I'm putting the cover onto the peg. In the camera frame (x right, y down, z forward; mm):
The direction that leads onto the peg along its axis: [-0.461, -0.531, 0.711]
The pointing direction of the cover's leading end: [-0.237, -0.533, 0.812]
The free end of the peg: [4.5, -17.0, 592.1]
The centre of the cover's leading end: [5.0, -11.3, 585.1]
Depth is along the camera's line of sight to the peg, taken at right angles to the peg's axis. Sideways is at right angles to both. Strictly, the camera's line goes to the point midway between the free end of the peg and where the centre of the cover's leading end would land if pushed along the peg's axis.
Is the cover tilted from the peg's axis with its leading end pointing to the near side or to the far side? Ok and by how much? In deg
far side, 10°

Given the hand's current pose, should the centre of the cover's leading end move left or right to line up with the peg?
right

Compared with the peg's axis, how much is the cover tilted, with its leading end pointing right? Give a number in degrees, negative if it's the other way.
10
